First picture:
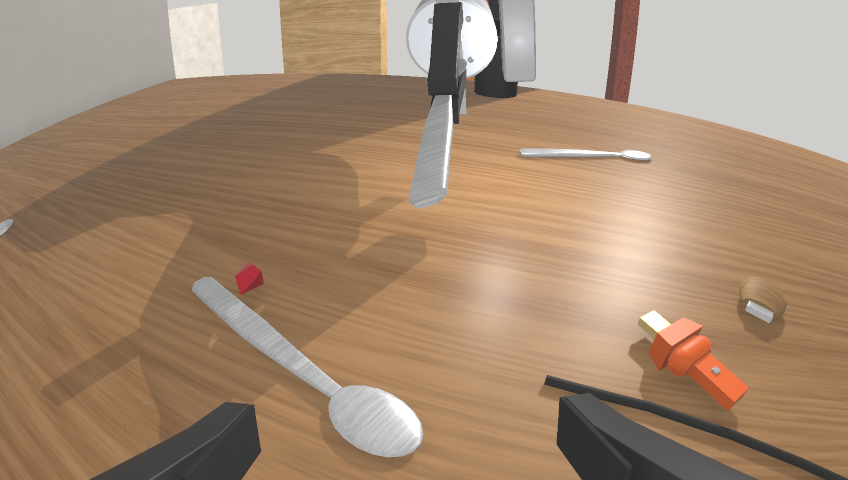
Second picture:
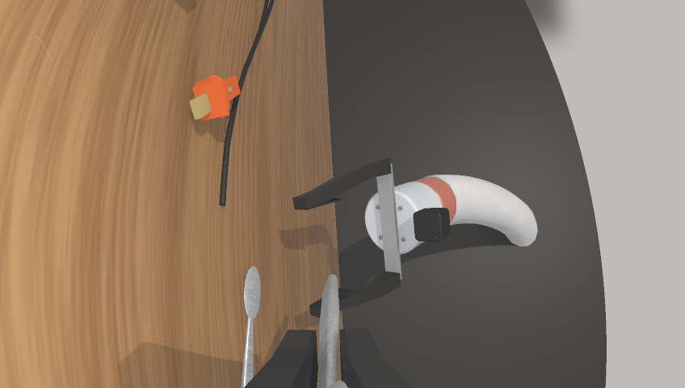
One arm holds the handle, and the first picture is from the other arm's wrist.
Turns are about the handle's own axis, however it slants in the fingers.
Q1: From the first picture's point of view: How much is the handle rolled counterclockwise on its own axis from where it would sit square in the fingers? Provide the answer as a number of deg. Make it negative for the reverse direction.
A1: +20
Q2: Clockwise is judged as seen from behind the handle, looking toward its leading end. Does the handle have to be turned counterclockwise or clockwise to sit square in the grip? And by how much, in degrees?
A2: 20 degrees counterclockwise
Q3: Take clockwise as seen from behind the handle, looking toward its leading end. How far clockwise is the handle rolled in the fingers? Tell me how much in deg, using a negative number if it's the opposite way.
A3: +20
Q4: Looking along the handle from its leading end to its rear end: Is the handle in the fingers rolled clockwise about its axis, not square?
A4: No
